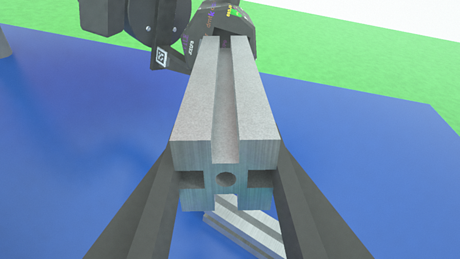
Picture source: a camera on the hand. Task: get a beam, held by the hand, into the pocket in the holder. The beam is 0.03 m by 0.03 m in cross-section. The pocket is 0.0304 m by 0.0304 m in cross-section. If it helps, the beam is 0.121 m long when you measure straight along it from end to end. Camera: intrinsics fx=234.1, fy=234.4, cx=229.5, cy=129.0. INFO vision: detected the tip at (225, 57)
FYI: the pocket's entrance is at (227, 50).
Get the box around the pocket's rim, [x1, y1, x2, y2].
[205, 26, 250, 72]

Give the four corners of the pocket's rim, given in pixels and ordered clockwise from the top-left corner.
(214, 26), (250, 37), (239, 72), (205, 63)

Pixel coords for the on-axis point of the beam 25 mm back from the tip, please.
(225, 69)

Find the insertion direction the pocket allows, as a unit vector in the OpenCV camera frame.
[-0.02, -0.57, 0.82]

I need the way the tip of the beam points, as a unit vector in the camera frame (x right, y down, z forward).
[-0.02, -0.56, 0.83]

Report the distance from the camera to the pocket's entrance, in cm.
20.6 cm

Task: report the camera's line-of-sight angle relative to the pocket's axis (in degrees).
16

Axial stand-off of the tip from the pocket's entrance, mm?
Hard to tell from this far: roughly 12 to 33 mm. A closer look would help.

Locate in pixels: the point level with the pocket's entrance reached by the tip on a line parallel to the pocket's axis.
(225, 47)

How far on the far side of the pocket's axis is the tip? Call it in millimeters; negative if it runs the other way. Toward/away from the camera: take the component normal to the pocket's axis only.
-3

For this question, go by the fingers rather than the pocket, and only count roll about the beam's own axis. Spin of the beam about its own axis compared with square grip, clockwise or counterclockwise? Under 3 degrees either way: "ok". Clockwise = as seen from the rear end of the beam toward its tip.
ok

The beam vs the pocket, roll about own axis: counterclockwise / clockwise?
counterclockwise

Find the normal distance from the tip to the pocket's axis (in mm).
4
